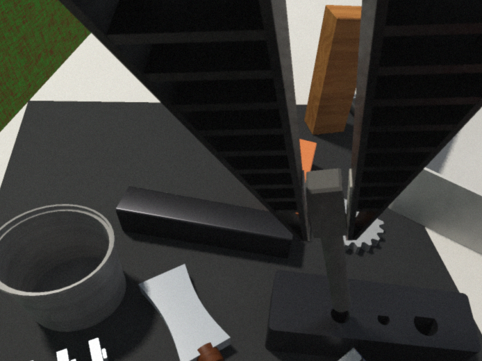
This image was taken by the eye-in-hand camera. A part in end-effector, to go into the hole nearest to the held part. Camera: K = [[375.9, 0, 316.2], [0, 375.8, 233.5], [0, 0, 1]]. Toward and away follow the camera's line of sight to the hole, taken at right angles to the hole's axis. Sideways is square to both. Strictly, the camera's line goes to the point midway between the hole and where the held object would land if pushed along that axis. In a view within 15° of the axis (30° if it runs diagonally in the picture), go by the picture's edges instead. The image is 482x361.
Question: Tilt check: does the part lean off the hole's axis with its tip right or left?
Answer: right
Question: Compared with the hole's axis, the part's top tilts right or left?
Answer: left
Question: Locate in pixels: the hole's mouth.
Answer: [340, 314]
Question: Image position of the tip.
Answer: [341, 304]
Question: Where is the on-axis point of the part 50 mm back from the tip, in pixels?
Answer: [330, 229]
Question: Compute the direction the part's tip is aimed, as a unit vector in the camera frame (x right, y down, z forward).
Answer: [0.13, 0.71, 0.70]
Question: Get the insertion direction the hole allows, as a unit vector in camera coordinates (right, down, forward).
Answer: [-0.18, 0.62, 0.77]
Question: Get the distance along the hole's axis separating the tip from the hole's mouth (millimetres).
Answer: 10.1 mm
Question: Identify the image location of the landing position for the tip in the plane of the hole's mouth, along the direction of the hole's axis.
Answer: [337, 313]
